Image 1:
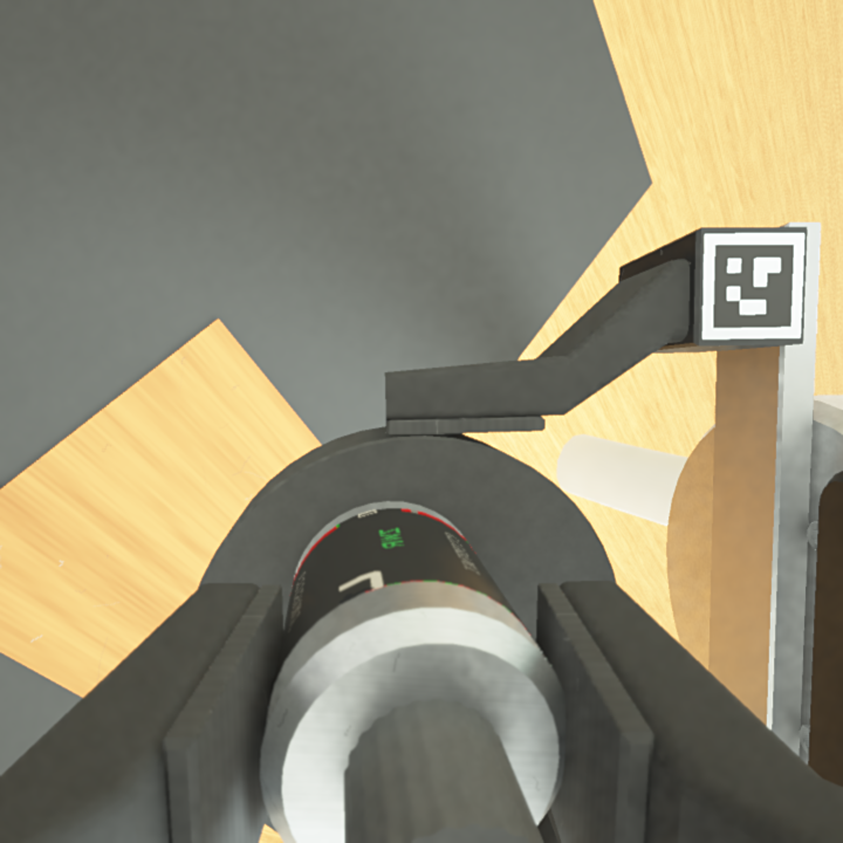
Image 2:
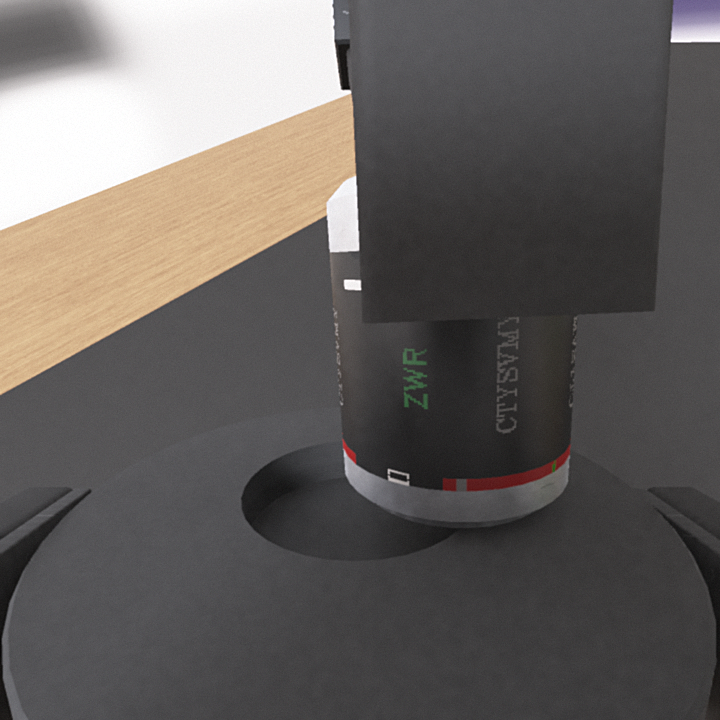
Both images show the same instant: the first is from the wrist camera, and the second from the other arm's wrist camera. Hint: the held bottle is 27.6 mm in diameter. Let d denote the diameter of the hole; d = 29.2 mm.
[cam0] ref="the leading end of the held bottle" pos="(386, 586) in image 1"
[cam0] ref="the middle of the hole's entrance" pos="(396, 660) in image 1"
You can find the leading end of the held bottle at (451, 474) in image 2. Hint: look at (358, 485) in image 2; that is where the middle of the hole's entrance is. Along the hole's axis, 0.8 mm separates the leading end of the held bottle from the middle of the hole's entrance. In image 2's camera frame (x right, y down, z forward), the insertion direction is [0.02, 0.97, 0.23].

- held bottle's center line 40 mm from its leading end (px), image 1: (433, 811)
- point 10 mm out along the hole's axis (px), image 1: (403, 699)
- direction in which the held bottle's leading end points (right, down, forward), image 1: [-0.15, -0.13, 0.98]
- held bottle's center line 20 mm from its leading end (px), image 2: (449, 322)
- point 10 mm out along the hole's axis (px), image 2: (356, 412)
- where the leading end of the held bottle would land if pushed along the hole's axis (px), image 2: (451, 480)
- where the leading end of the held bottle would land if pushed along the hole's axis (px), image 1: (386, 584)
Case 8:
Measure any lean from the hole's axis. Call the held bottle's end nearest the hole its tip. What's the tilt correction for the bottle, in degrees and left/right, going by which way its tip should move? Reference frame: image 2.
2° left
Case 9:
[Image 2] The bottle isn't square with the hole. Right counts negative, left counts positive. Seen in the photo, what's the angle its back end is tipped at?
2°
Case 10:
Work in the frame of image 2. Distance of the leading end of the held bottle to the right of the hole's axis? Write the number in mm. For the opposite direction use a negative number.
+12.0
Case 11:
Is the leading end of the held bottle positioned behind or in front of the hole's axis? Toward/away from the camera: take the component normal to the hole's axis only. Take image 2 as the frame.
behind
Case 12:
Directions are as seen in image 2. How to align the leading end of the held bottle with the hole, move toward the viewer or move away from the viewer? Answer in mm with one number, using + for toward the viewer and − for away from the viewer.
+2.4
